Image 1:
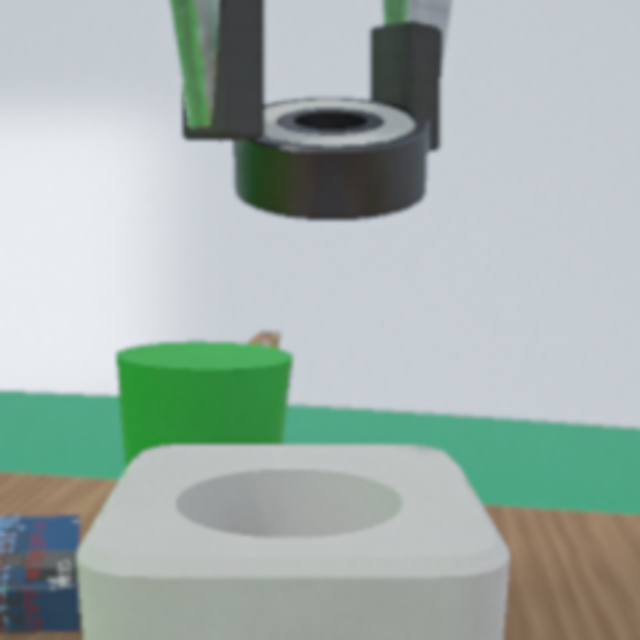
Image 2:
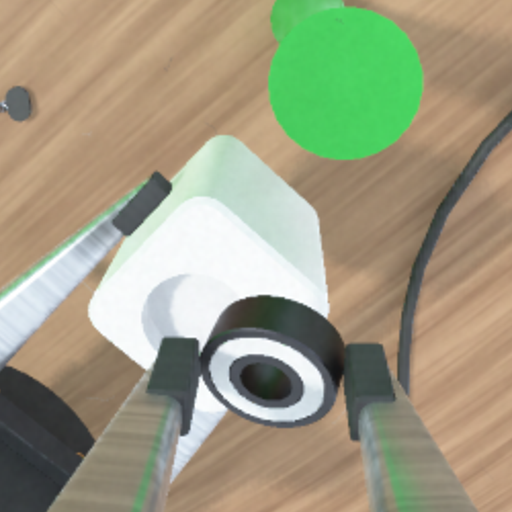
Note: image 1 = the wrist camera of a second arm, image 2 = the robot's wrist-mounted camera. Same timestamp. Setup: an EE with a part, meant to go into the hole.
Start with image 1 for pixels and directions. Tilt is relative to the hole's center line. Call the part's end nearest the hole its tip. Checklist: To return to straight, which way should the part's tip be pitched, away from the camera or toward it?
The tip should be pitched 21° toward the camera.
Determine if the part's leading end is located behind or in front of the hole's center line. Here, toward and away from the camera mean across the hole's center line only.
behind
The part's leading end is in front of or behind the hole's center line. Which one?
behind
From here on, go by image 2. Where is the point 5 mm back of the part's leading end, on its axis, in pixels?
(271, 369)
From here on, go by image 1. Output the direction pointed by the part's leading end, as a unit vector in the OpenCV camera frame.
[0.01, 0.80, 0.60]
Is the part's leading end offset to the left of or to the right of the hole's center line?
right
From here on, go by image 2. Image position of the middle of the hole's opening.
(194, 322)
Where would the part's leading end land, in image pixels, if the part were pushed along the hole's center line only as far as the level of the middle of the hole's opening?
(280, 271)
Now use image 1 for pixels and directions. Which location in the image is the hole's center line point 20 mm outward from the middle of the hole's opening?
(289, 296)
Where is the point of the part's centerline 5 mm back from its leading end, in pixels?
(330, 145)
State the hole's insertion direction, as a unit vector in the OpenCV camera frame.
[0.00, 0.96, 0.28]
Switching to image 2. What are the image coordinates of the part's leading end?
(279, 347)
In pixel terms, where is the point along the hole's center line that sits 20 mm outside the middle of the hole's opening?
(182, 373)
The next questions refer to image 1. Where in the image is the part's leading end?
(330, 186)
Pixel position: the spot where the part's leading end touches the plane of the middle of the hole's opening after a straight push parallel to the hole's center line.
(328, 447)
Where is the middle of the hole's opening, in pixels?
(289, 499)
